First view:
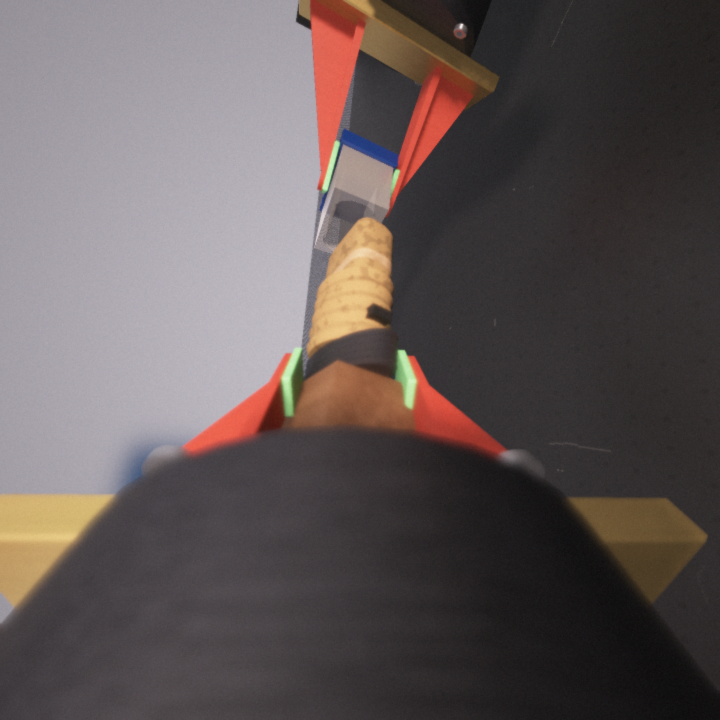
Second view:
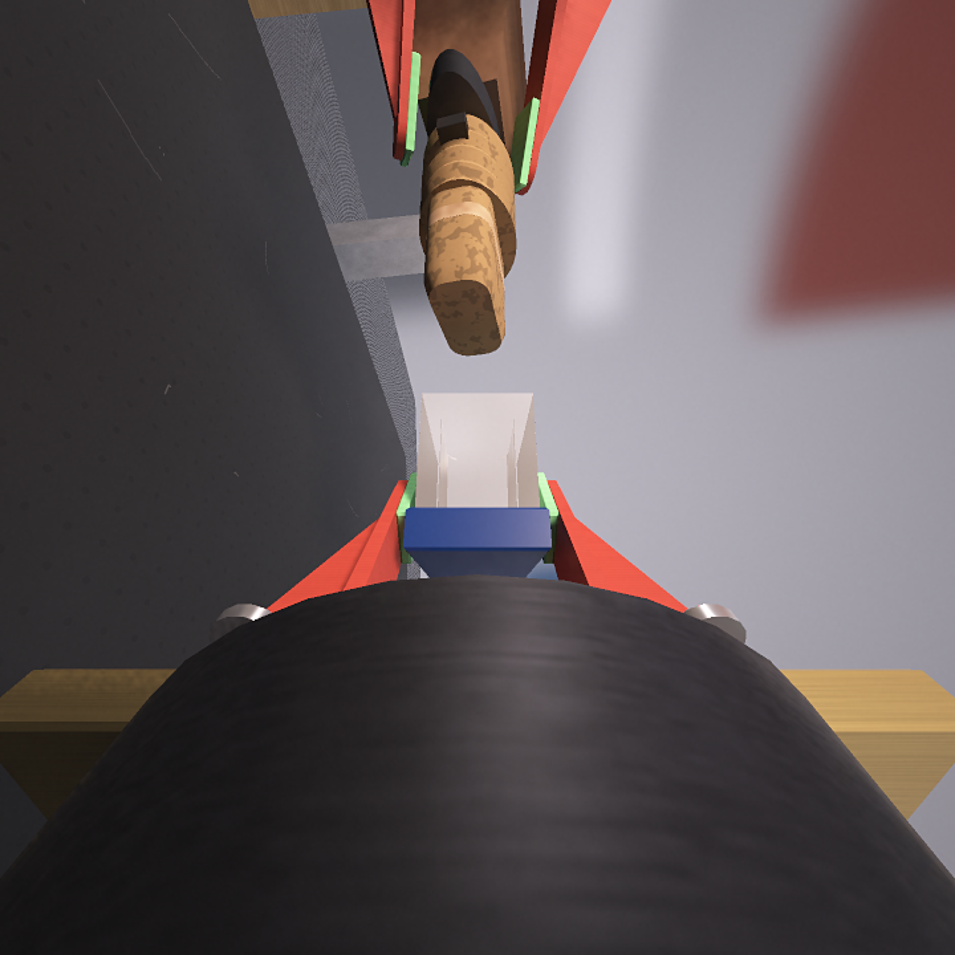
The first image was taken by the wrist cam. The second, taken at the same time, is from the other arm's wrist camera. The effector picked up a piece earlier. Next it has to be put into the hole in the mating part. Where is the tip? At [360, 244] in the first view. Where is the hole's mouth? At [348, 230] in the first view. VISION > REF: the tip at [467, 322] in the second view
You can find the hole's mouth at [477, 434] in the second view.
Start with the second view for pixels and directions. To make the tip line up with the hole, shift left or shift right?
Right

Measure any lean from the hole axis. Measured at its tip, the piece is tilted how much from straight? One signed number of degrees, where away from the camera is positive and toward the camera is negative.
+3°

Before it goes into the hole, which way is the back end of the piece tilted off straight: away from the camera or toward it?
The back end is tilted 3° toward the camera.

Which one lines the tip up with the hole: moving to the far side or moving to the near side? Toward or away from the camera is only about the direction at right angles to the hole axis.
Far side

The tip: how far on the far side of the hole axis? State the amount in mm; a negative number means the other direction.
-17.0

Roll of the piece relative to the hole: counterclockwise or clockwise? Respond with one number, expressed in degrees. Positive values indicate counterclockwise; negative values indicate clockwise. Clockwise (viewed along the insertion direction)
-12

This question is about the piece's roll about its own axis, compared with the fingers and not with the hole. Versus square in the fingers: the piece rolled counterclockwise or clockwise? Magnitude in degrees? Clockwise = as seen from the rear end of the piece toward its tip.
Clockwise, 31°
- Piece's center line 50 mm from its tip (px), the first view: [346, 357]
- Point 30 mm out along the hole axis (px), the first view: [339, 282]
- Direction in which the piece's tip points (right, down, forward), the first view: [0.09, -0.90, 0.42]
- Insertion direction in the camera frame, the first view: [0.11, -0.92, 0.37]
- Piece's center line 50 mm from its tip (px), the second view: [469, 178]
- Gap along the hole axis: 21.9 mm
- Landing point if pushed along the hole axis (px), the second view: [466, 398]
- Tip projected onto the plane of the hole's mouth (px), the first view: [366, 204]

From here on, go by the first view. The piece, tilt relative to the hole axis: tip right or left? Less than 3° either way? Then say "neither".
neither

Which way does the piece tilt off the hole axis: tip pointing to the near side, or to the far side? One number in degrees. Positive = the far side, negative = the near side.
3
